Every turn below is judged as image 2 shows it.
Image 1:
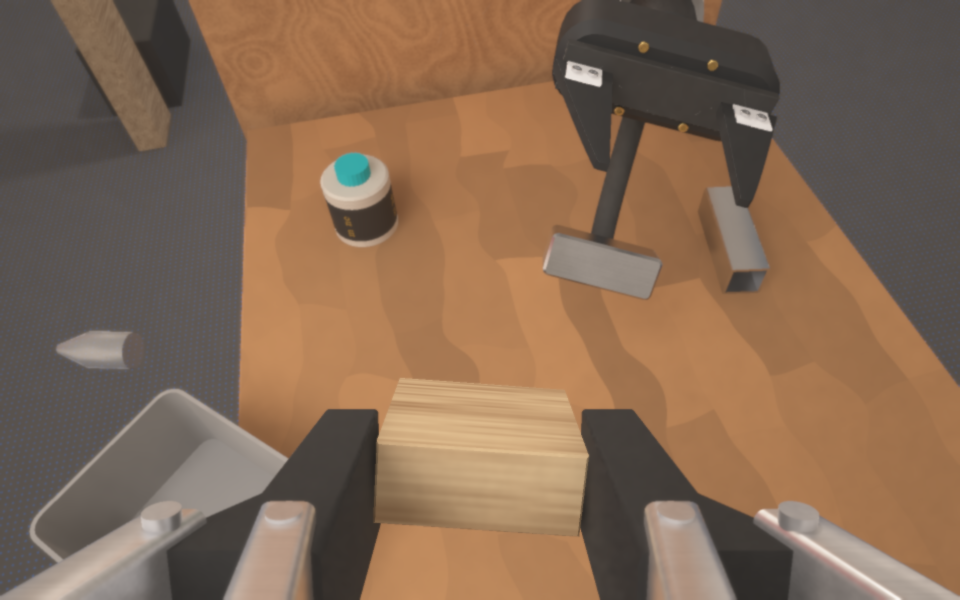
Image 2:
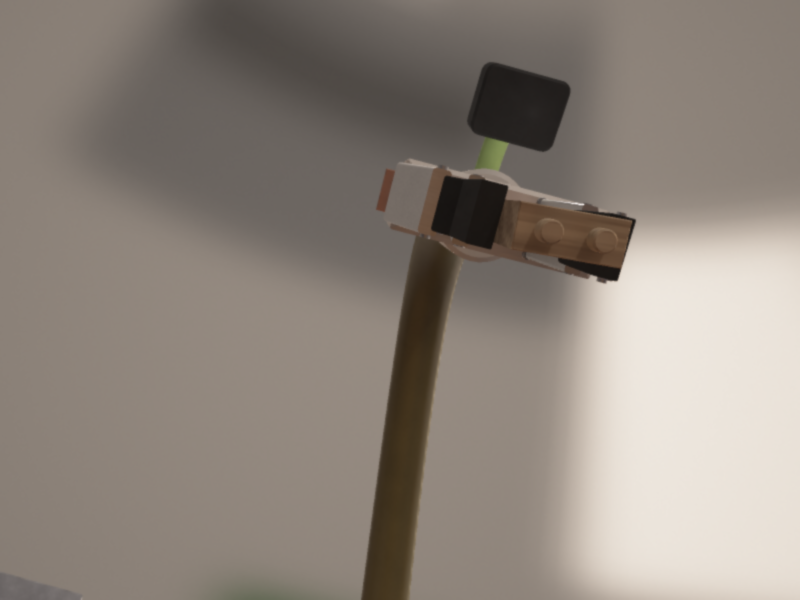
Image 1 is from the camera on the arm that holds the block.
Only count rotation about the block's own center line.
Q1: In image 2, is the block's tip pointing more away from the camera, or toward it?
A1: toward
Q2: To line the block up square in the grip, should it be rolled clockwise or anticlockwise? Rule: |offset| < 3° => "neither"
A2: clockwise
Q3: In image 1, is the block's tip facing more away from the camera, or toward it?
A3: away
